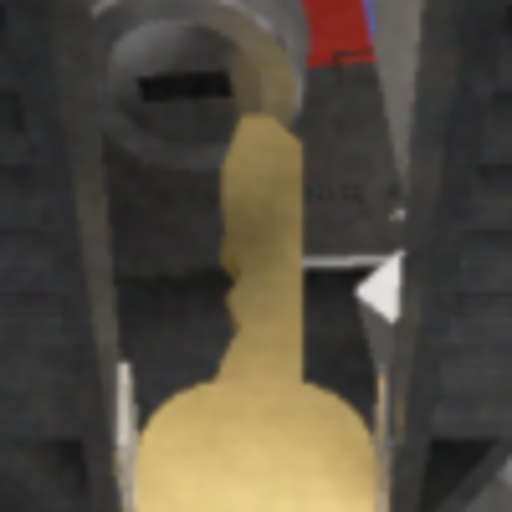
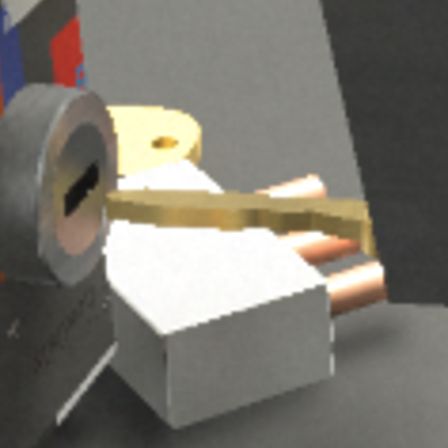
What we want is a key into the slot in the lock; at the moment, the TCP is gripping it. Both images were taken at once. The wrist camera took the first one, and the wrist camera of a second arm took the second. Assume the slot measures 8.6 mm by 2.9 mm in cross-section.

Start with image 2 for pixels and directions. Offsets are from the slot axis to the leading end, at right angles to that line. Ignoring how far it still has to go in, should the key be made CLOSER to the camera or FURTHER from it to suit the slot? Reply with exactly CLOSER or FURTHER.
CLOSER
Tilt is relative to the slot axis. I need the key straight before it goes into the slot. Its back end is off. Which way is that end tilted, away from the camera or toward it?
Away from the camera.
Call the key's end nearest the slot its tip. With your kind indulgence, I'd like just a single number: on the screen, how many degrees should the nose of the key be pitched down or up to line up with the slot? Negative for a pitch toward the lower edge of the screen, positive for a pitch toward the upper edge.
+4°
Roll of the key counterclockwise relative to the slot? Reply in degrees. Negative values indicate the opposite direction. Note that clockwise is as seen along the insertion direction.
-13
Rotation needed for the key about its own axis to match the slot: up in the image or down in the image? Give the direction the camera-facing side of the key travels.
Down
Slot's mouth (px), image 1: (185, 85)
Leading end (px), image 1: (256, 126)
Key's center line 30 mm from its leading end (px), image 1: (256, 409)
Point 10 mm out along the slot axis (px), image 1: (169, 179)
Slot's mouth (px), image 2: (81, 189)
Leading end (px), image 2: (109, 205)
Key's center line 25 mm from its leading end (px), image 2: (337, 220)
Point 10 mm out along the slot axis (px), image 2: (170, 200)
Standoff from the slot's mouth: 0 mm
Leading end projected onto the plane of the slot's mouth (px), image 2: (106, 204)
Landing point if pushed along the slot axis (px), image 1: (256, 123)
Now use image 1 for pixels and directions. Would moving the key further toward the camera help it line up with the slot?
Yes
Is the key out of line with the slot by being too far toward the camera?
No
